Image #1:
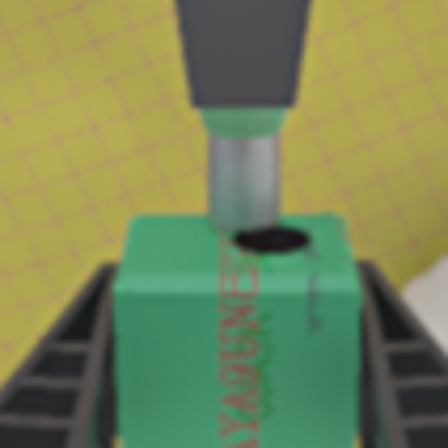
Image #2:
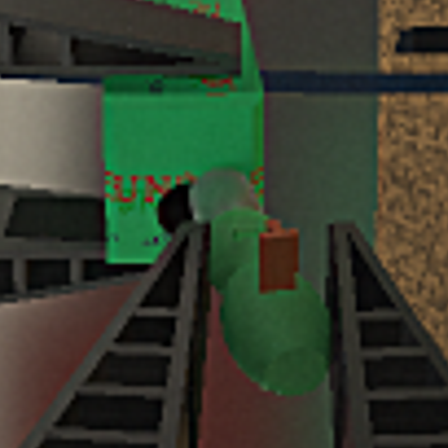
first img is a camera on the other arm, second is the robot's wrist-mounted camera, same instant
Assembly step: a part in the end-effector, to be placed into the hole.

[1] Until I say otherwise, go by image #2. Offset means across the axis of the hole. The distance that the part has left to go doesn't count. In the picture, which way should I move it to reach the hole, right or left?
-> left
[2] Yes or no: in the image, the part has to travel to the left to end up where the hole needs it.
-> Yes
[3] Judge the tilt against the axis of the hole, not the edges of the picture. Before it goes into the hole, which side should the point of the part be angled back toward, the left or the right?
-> It should be angled back toward the right.
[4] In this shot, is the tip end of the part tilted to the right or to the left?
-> It's tilted to the left.
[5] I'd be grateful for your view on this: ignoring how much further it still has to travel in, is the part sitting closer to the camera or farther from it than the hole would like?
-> closer
